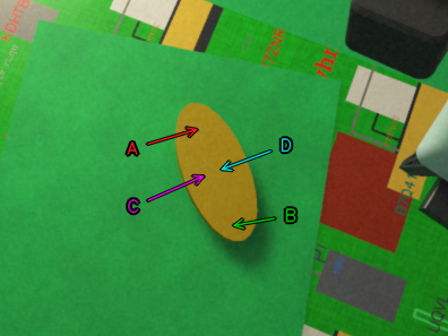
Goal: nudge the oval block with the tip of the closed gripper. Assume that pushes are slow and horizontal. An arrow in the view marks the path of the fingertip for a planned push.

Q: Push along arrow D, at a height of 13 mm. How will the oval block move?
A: It slides along with almost no turn.
